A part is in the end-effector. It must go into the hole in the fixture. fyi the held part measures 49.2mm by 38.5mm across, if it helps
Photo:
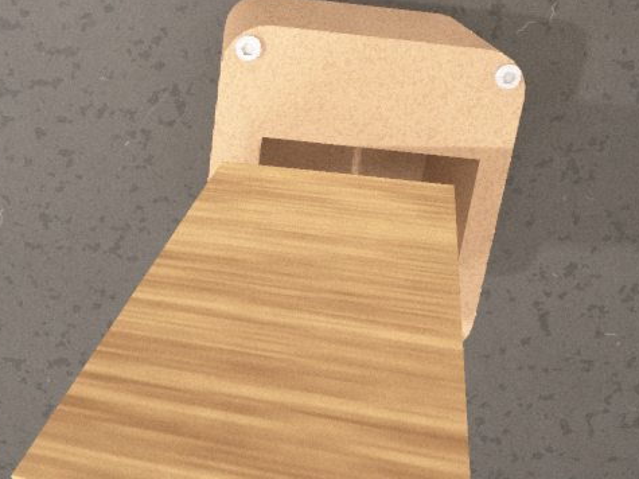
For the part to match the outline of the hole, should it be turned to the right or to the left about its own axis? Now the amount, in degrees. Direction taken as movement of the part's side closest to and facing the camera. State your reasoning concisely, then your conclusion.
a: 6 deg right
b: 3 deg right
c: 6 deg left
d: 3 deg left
Across its tip, its midline runs from [223, 238] to [446, 267]
Matched to the hole, that would run from [223, 227] to [444, 278]
So it's rolled about 6° to the left
Answer: a

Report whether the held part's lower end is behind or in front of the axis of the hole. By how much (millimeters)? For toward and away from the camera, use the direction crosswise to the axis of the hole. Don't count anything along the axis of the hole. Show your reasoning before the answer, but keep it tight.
Tip at [331, 252], hole at [358, 227]
Gap along the axis ≈ 16.0 mm
Pushed straight in, it lands at [322, 218]
Its miss has a component of 18.3 px toward the viewer
Scale that way ≈ 3.74 px/mm
Offset = 18.3 / 3.74 = 4.9 mm
Answer: In front, 4.9 mm

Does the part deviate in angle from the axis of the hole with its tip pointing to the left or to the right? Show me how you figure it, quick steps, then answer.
Tip at [331, 252]
50 mm back along its center line: [288, 420]
If it were straight, that would be at [371, 418]
The difference has a component of 81.1 px to the left
At about 6.45 px/mm, that's 81.1 / 6.45 = 12.6 mm
Its back end leans asin(12.6 / 50) = 15° that way, so its tip points to the right
Answer: Right

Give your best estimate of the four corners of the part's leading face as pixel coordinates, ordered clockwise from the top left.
[222, 160], [454, 184], [439, 343], [224, 310]

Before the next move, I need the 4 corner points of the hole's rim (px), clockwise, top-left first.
[262, 136], [480, 159], [447, 311], [242, 292]

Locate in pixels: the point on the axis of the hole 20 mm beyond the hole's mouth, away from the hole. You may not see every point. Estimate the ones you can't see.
[373, 271]

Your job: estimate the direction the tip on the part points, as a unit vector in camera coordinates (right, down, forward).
[0.24, -0.29, 0.93]

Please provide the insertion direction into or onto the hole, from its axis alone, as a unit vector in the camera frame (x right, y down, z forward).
[-0.02, -0.26, 0.96]
